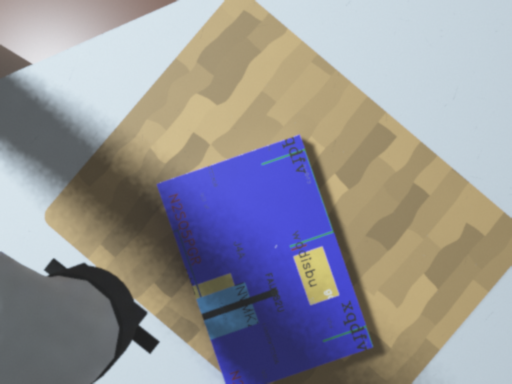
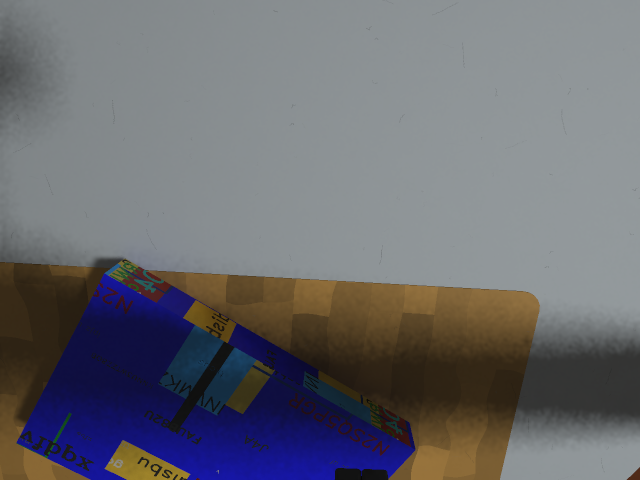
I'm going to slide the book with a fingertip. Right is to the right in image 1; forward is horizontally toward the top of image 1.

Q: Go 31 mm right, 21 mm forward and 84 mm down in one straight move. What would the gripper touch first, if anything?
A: Nothing
